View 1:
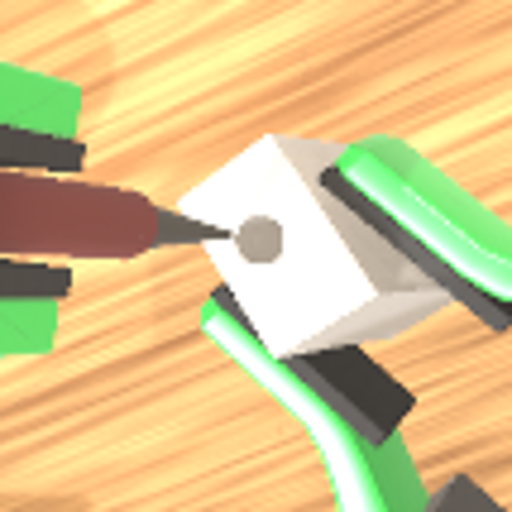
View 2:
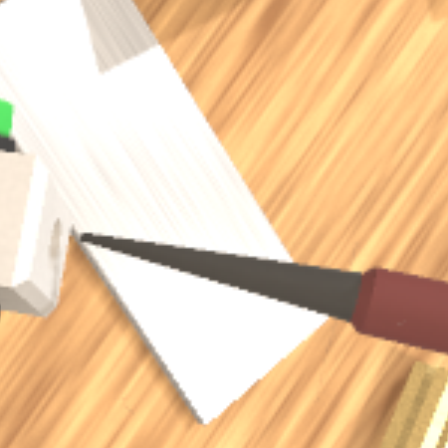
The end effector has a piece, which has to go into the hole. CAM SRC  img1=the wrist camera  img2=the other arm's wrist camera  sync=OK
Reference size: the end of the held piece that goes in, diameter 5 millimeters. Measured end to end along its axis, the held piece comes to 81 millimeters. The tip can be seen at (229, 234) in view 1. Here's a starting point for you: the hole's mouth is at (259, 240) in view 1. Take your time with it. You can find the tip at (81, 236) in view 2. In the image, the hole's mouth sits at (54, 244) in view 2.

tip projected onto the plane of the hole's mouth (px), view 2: (59, 233)
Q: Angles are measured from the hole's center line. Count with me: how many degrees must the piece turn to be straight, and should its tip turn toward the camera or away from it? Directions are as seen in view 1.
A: 5.2 degrees, toward the camera.
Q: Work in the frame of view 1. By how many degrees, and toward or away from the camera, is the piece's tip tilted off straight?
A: 5.2 degrees, away from the camera.
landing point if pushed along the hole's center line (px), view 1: (239, 234)
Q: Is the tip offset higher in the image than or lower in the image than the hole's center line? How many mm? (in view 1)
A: higher, 0.6 mm
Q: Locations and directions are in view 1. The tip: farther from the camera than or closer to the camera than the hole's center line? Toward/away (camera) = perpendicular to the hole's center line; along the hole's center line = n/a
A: farther
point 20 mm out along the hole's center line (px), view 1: (175, 240)
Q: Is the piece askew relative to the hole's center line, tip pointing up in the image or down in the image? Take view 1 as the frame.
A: down
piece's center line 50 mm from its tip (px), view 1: (12, 213)
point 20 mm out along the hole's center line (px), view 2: (252, 271)
